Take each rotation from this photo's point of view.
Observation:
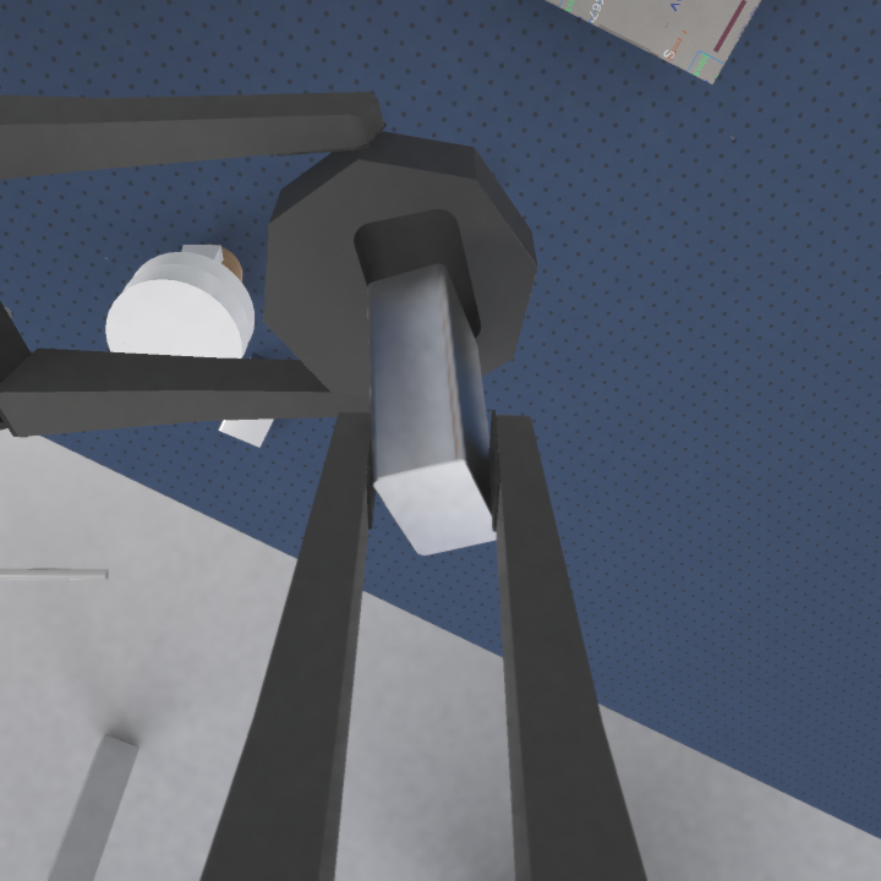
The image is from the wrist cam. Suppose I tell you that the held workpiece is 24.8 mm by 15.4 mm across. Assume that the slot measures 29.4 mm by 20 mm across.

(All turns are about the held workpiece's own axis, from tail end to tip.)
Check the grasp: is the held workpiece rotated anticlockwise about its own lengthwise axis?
yes
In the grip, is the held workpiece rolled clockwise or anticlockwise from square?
anticlockwise
